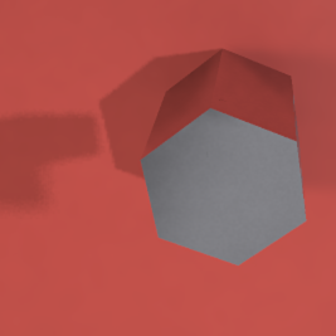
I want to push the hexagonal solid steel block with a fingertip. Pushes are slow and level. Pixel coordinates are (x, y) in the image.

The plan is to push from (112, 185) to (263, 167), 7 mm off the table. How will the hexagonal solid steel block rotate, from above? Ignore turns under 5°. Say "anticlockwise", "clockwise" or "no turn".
anticlockwise
